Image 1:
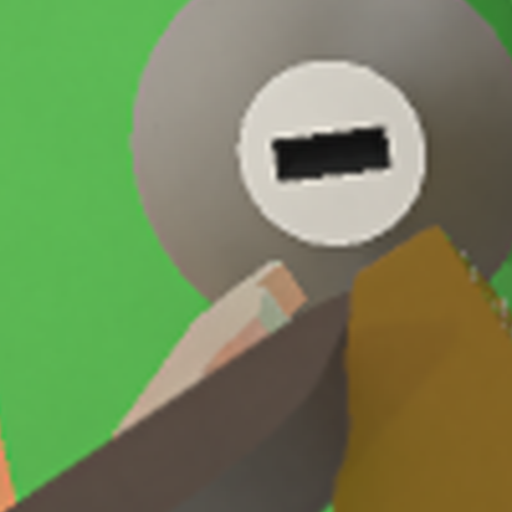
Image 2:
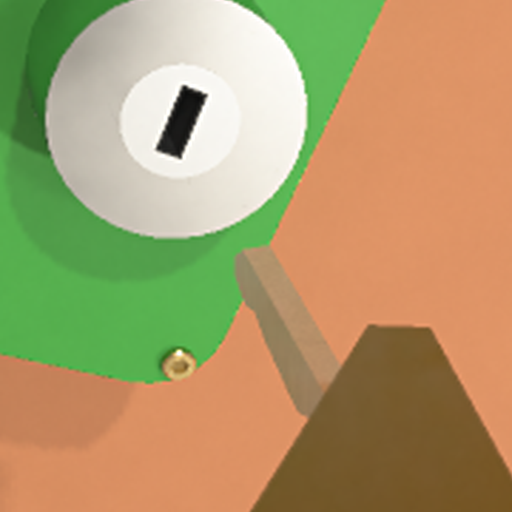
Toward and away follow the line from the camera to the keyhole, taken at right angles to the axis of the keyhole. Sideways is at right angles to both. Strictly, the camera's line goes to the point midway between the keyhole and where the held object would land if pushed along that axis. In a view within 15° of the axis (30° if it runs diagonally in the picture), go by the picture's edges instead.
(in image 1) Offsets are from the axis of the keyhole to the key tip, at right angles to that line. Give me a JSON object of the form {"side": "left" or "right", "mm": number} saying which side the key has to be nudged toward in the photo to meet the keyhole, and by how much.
{"side": "left", "mm": 0.8}
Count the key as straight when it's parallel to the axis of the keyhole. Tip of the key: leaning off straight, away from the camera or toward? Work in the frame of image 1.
Away
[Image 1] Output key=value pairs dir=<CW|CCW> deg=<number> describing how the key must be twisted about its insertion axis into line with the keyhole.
dir=CW deg=26
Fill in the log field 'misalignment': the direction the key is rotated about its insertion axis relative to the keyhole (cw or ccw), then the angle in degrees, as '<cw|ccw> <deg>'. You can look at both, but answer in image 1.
ccw 26
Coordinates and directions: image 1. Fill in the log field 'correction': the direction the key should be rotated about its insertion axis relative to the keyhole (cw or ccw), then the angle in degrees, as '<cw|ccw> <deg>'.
cw 26
